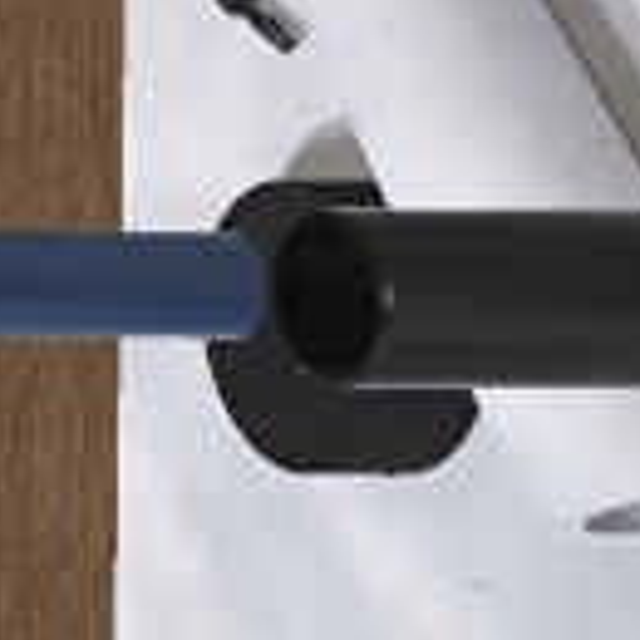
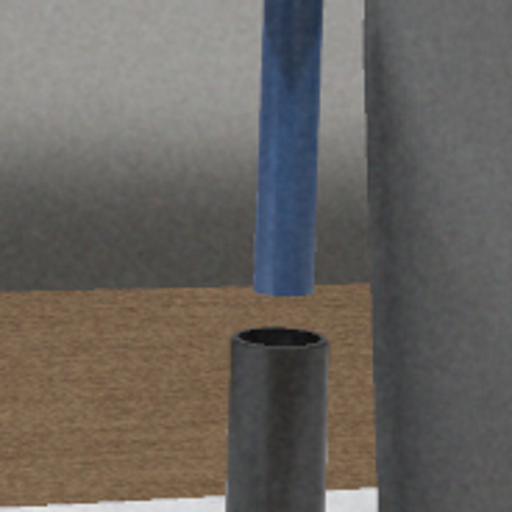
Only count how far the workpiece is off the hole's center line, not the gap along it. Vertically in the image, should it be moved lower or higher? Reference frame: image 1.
Lower
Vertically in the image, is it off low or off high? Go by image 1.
High
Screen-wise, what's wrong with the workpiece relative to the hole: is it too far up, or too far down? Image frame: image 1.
It's too far up on the screen.
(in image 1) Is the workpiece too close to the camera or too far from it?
Too far
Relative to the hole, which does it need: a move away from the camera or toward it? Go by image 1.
toward
